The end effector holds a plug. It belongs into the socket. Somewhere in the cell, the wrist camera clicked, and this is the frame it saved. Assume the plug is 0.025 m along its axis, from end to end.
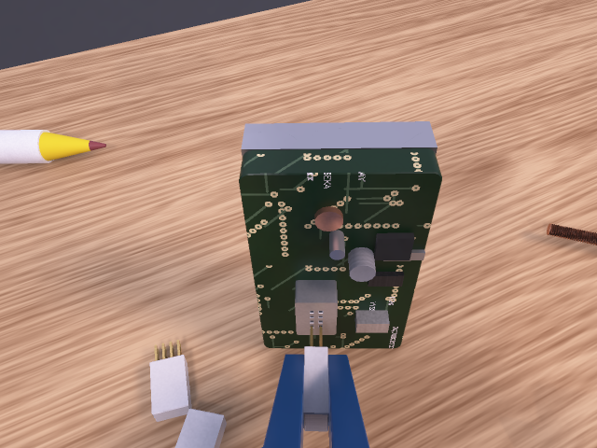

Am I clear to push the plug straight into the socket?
Yes. It's lined up and straight, so push it straight in.
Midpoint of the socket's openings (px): (316, 319)
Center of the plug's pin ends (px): (316, 334)
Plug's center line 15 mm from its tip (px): (316, 385)
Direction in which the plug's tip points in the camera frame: [0.02, -0.72, 0.69]
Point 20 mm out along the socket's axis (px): (316, 385)
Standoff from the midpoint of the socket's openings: 5 mm
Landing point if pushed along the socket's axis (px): (316, 319)
